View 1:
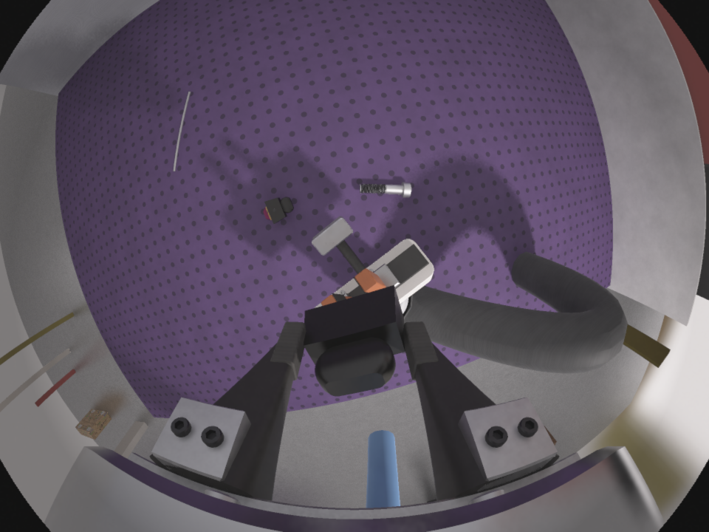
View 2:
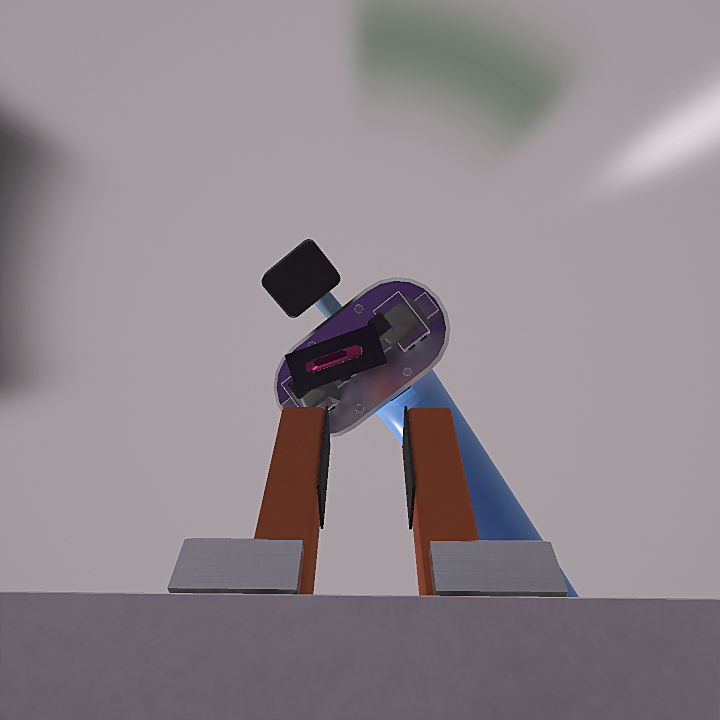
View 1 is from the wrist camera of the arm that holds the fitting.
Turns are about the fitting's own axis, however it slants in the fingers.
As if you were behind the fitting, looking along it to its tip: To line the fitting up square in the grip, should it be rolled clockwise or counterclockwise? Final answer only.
Clockwise

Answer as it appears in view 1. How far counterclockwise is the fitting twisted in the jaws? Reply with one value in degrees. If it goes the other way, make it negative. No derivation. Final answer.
19
